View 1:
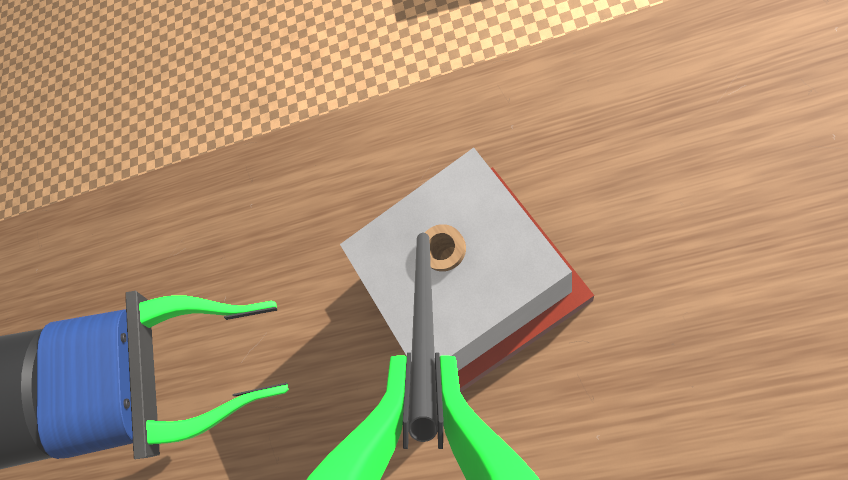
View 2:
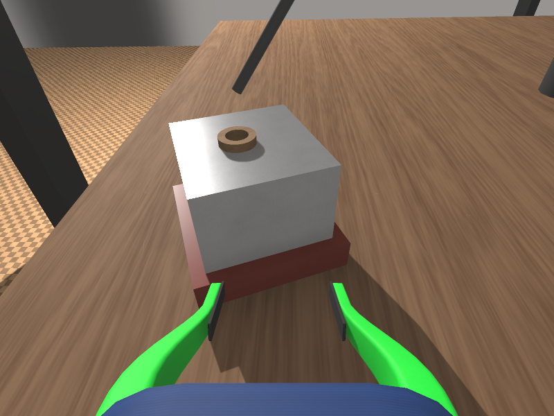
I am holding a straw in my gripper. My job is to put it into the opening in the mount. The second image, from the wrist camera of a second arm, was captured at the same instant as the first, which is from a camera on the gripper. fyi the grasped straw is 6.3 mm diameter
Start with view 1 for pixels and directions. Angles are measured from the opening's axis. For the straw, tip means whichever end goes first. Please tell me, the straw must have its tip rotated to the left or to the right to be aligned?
To the right.

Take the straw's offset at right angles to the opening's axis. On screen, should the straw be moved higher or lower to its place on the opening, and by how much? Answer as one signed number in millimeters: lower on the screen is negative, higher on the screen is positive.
+3.6 mm

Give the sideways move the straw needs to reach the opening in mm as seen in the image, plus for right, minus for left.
+2.1 mm

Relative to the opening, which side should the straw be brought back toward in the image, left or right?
Right

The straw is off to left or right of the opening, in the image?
Left

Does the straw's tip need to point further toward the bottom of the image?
Yes

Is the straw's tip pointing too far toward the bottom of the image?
No

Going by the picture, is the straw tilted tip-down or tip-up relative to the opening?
tip-up
